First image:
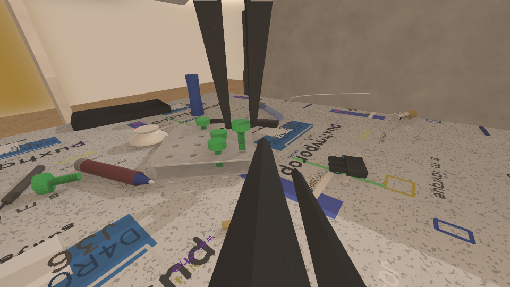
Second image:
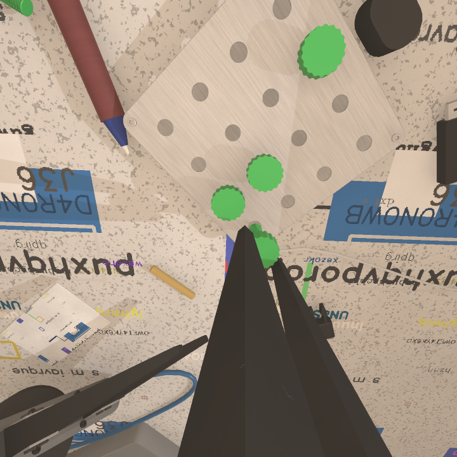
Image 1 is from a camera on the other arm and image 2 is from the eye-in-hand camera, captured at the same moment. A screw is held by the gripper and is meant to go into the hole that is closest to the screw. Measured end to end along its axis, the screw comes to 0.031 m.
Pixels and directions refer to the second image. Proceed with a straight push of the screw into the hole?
Yes. It's lined up and straight, so slide it straight in.
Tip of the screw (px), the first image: [242, 148]
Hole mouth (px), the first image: [242, 151]
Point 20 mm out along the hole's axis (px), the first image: [241, 134]
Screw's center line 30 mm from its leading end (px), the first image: [240, 122]
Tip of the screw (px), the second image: [255, 229]
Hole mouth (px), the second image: [254, 227]
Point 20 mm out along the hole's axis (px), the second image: [258, 241]
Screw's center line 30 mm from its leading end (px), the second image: [261, 252]
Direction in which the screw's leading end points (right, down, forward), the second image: [0.00, -0.41, 0.91]
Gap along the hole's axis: 3 mm
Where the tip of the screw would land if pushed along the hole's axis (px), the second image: [254, 227]
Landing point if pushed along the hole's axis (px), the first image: [242, 151]
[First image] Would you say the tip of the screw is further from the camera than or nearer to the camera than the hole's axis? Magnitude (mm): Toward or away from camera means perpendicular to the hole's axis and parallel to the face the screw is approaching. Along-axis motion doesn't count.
0 mm
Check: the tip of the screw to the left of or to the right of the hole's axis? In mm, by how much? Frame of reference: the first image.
0 mm
